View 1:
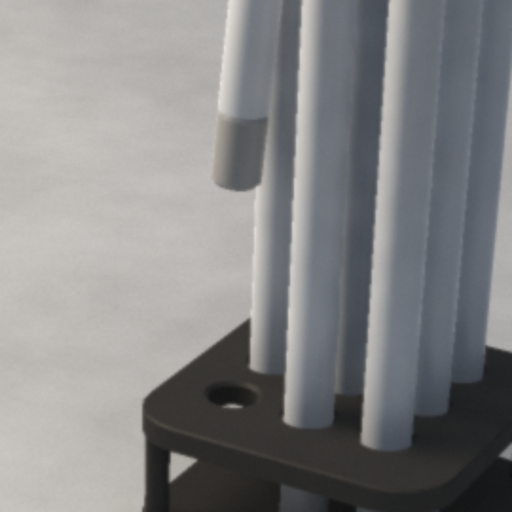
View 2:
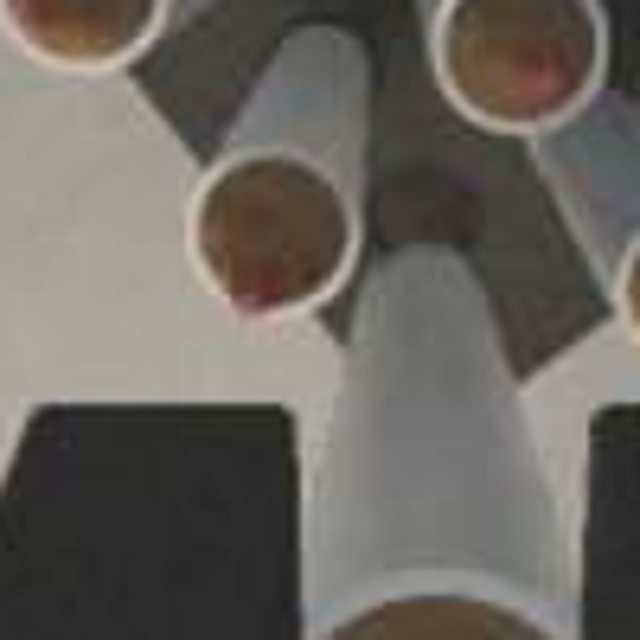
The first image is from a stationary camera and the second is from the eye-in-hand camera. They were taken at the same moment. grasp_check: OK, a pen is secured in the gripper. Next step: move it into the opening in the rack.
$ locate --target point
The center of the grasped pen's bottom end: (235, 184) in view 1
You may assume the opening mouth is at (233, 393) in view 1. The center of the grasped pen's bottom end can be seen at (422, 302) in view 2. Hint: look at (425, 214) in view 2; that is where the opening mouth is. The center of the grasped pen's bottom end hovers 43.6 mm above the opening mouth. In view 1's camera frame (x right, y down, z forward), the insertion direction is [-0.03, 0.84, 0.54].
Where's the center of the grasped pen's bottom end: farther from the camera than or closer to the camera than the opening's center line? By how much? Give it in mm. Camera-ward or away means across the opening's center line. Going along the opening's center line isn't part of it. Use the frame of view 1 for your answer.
farther, 0.8 mm

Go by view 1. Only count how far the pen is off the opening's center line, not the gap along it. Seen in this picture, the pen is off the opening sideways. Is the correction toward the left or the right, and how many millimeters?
Toward the right, 0.8 mm

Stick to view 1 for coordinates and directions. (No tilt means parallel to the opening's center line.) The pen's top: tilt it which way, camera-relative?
Toward the camera.

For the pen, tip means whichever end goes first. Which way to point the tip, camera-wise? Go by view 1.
Away from the camera.

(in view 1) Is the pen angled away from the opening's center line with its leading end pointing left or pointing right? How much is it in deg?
left, 4°

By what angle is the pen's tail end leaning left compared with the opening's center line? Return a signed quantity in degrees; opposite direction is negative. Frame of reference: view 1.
-4

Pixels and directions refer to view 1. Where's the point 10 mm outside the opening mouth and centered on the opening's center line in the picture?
(234, 348)

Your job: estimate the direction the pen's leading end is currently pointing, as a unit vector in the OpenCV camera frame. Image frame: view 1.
[-0.11, 0.86, 0.49]

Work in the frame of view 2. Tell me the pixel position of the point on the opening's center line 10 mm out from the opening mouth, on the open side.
(427, 230)

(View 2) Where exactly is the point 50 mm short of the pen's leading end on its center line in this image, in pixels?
(425, 387)

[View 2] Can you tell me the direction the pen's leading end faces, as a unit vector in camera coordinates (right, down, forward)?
[0.01, -0.05, 1.00]

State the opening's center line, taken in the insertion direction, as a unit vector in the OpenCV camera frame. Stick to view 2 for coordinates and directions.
[0.00, -0.14, 0.99]

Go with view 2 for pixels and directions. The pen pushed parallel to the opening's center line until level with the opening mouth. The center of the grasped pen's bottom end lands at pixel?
(415, 218)

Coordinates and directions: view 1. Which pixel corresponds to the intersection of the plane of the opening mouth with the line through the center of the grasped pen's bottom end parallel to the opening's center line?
(229, 392)
